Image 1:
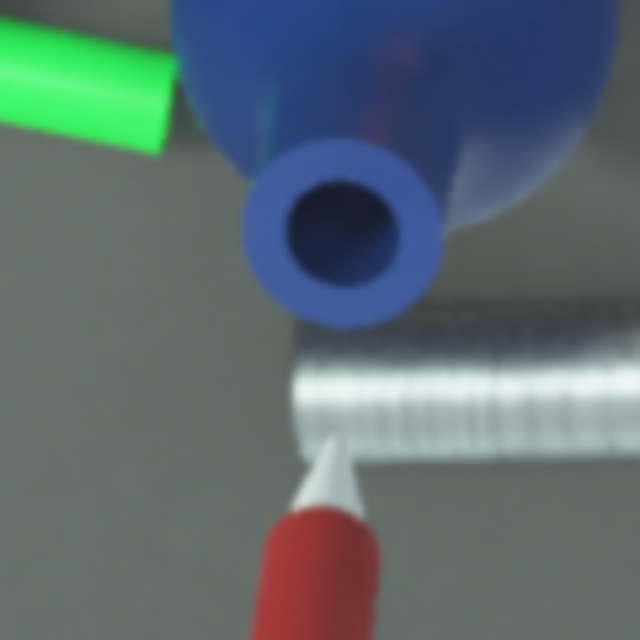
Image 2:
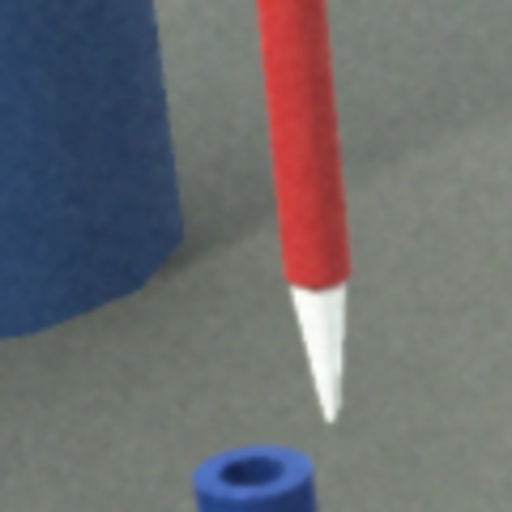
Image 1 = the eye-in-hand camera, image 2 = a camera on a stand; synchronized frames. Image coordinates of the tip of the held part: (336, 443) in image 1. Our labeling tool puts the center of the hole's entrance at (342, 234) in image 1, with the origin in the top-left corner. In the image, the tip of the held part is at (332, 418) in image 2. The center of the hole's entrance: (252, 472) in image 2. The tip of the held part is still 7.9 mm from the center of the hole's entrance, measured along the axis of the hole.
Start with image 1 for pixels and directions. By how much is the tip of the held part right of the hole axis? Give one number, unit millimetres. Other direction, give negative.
2
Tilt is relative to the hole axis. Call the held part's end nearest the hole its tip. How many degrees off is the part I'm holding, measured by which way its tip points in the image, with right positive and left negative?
-2°
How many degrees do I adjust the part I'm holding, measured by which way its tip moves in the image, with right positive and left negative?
2°
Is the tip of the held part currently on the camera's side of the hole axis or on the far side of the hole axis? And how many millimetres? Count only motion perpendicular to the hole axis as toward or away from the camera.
far side, 10 mm
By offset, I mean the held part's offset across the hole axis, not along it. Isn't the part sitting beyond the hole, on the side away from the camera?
Yes
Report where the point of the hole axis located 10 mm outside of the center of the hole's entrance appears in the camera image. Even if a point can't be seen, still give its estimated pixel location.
(328, 294)
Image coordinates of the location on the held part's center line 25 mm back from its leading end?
(313, 626)
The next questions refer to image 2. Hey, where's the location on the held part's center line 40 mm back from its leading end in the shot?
(295, 51)
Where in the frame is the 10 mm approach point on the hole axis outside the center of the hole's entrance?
(241, 385)
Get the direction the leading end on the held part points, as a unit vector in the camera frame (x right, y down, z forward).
[0.01, 0.89, 0.45]
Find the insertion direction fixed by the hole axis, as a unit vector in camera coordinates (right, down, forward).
[0.03, 0.88, 0.48]
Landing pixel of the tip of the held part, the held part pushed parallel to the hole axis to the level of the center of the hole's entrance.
(340, 486)
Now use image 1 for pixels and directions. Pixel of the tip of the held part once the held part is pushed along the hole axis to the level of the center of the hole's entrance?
(347, 392)
